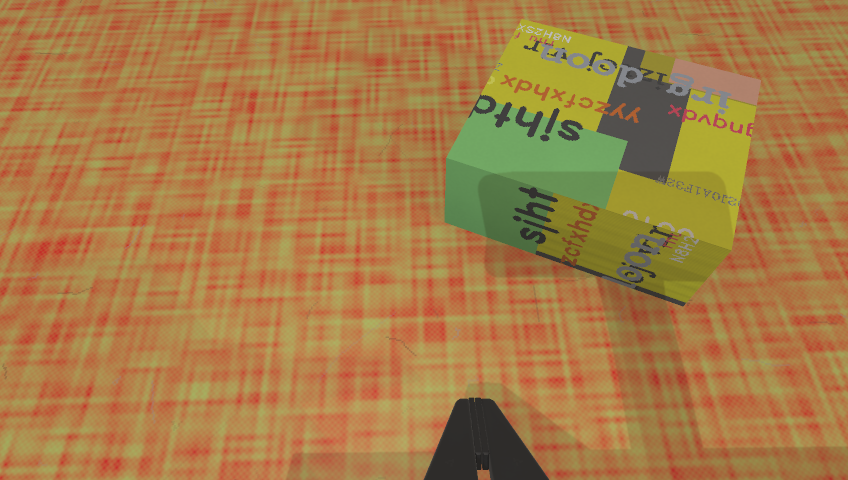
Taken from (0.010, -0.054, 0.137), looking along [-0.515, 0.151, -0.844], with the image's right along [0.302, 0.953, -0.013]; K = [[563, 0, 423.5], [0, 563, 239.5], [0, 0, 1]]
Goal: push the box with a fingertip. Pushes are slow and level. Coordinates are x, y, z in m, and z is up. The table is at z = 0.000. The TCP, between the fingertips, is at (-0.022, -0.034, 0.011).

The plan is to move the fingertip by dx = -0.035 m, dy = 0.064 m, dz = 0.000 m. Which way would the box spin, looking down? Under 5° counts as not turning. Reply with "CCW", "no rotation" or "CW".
CCW

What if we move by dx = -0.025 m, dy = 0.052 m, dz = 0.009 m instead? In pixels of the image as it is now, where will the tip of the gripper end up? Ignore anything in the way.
(639, 234)

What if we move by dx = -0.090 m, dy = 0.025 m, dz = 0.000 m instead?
(448, 107)
